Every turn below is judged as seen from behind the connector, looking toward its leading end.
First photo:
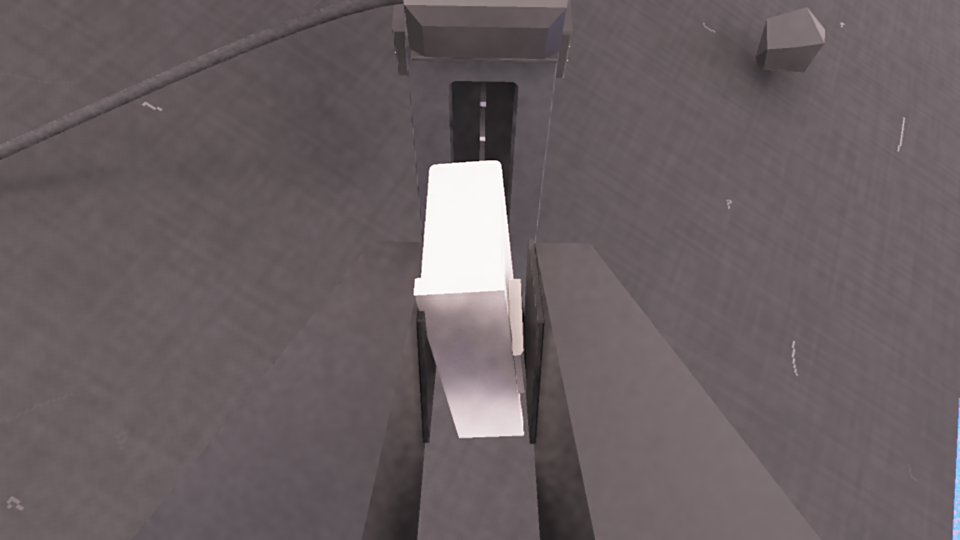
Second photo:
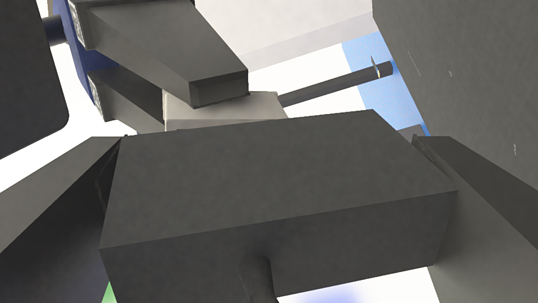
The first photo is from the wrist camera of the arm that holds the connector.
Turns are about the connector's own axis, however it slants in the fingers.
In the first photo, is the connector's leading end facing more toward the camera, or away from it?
Away
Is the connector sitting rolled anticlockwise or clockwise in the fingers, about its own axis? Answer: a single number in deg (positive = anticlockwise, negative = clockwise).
6
